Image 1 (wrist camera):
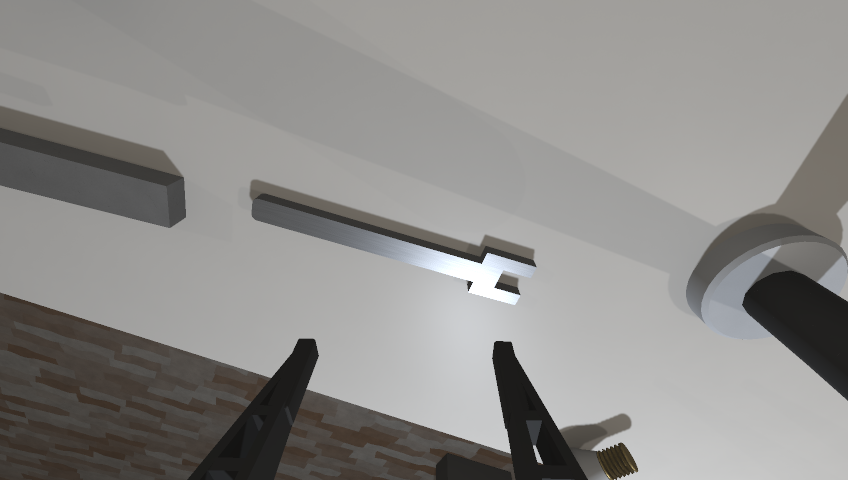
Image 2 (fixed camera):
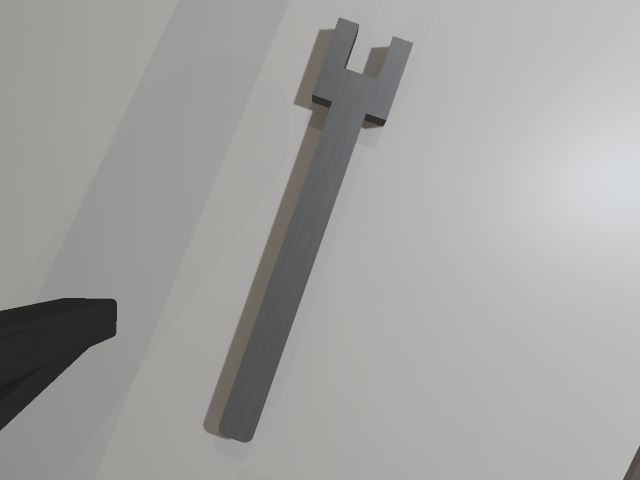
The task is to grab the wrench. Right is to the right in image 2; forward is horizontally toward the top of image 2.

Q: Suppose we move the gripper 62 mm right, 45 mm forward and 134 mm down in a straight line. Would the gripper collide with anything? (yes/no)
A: yes
